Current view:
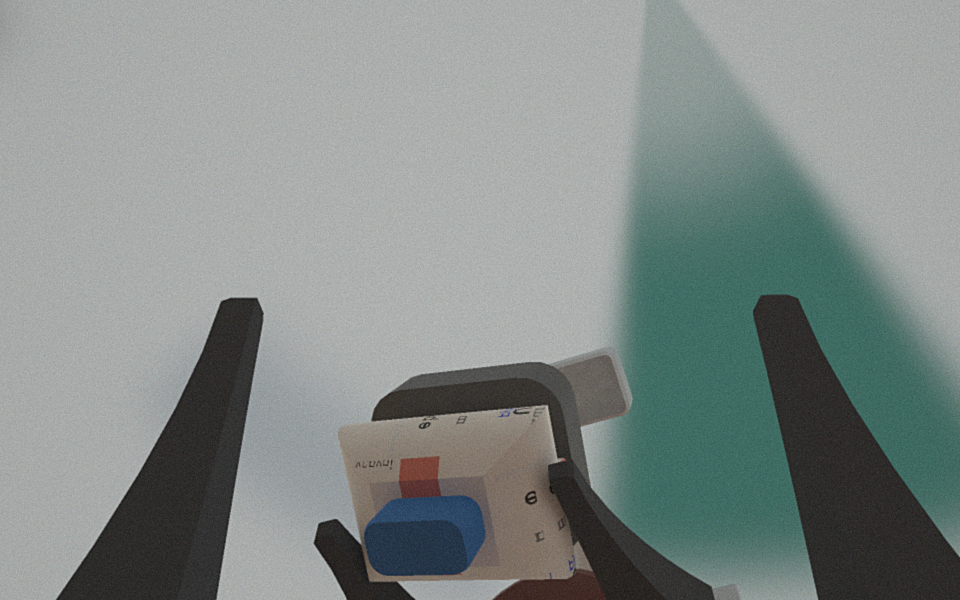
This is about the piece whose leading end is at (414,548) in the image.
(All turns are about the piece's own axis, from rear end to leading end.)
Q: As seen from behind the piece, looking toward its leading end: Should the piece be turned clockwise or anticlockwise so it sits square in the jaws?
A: Clockwise
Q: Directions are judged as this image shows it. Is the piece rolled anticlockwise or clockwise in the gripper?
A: Clockwise
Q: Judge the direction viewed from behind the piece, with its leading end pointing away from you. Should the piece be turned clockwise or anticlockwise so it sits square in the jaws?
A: Clockwise
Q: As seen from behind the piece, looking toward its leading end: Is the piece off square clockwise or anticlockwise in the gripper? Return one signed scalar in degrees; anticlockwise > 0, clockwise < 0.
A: 8
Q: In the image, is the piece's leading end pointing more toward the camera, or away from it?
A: Toward
